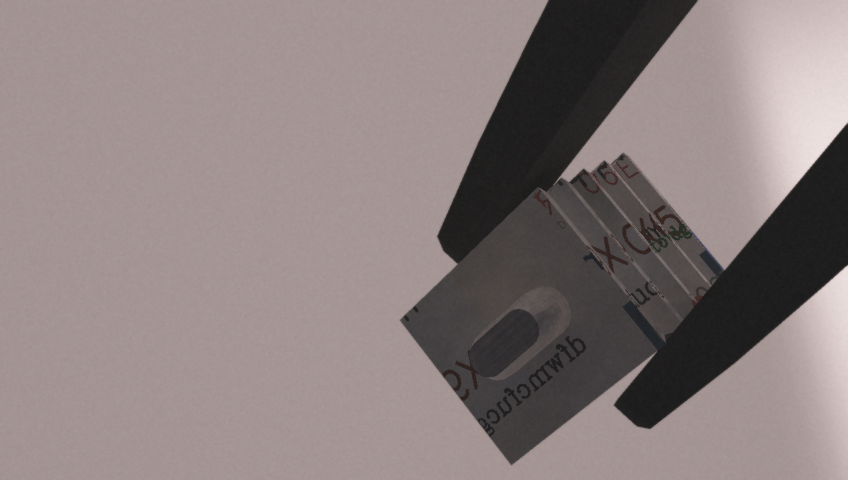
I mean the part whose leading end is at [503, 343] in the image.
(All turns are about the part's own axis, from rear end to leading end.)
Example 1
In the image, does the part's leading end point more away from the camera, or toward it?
Toward

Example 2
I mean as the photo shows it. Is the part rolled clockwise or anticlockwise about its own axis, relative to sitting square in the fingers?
Clockwise
